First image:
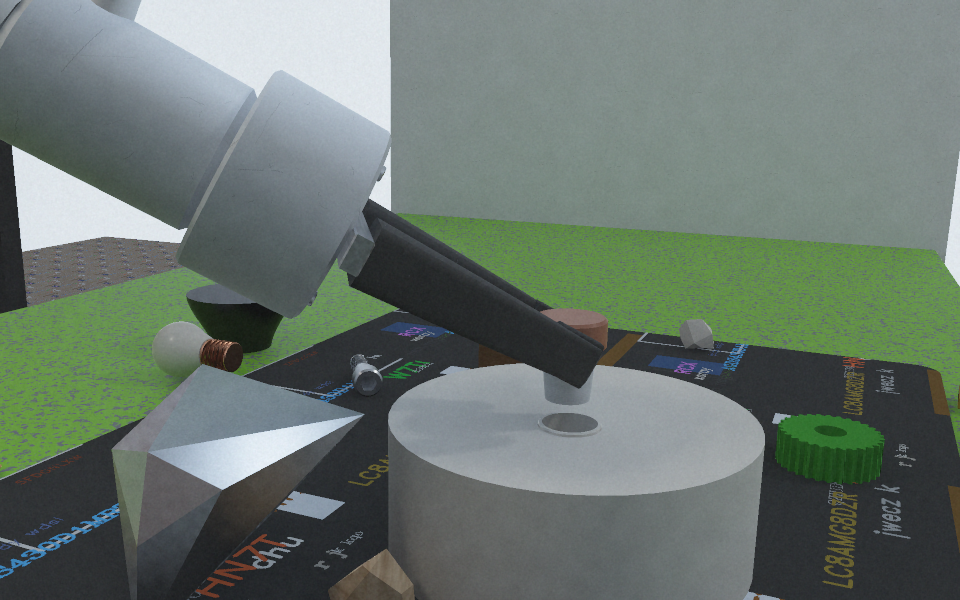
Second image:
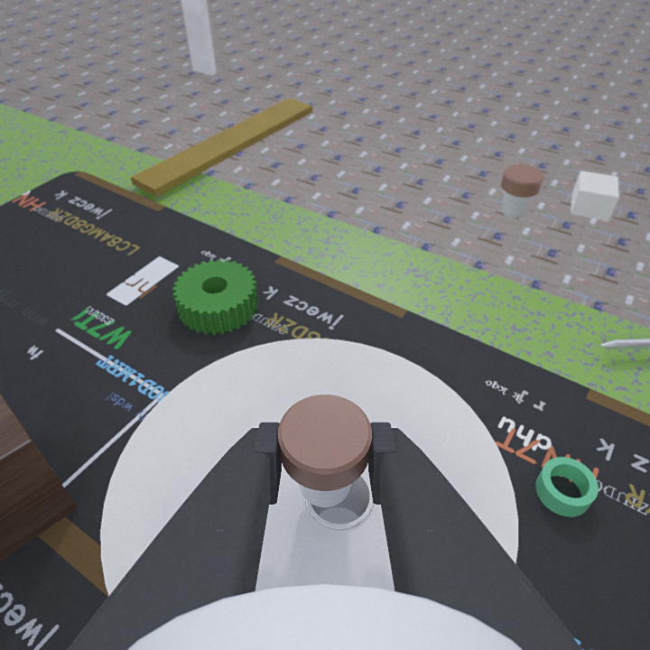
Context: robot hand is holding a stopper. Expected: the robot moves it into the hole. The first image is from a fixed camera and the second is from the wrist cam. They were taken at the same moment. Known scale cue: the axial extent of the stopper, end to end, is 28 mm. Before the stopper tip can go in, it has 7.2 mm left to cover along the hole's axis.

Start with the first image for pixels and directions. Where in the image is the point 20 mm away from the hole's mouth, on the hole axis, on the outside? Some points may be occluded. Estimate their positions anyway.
(572, 365)
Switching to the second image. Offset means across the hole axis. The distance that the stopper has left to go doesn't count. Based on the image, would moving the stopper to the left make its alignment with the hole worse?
Yes
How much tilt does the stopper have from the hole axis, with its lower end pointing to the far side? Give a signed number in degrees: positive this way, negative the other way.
0.0
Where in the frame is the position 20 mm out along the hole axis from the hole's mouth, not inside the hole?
(340, 460)
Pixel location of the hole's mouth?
(339, 494)
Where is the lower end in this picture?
(324, 483)
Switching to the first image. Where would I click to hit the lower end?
(567, 397)
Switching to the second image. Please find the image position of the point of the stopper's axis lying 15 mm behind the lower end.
(324, 456)
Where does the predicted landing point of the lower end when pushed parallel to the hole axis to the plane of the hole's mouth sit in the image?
(324, 494)
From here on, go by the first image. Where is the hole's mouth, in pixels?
(569, 422)
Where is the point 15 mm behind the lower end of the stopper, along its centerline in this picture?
(569, 355)
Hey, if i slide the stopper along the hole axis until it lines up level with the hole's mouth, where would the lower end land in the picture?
(566, 417)
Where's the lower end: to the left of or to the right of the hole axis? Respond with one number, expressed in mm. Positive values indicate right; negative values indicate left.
-1.2
